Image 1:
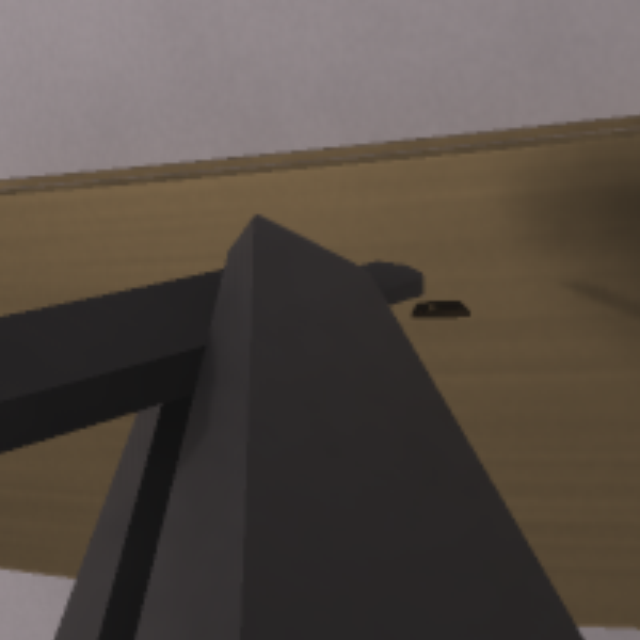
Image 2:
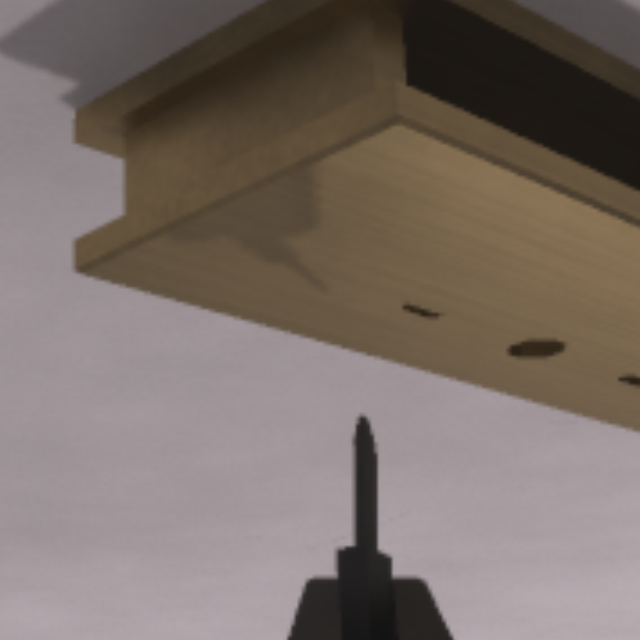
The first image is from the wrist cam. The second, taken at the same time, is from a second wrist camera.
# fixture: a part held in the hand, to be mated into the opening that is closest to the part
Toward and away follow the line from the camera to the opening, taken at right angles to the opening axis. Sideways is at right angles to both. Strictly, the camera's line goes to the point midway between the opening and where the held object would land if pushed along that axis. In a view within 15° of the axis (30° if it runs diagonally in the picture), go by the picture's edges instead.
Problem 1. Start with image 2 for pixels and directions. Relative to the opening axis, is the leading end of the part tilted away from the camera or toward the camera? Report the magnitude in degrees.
Toward, 2°

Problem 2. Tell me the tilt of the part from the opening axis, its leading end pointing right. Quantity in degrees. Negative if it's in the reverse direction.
+2

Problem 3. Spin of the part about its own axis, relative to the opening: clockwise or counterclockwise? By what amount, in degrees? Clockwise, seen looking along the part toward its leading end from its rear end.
Clockwise, 25°

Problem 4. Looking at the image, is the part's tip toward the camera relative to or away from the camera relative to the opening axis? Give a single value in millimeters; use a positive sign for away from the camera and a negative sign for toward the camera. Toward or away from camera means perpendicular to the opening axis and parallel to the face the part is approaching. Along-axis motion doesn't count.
+0.5

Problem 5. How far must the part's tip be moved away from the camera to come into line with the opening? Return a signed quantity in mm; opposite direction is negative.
-0.5
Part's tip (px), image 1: (413, 271)
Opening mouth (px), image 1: (439, 309)
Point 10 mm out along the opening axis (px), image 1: (364, 344)
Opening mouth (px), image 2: (420, 311)
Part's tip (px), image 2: (363, 417)
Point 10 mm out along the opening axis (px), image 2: (428, 433)
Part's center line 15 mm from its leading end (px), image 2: (365, 608)
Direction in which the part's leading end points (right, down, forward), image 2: [0.00, -0.97, 0.26]
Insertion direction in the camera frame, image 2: [-0.04, -0.95, 0.30]
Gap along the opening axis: 8.3 mm
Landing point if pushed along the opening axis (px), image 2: (358, 317)
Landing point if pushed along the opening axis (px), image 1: (472, 246)
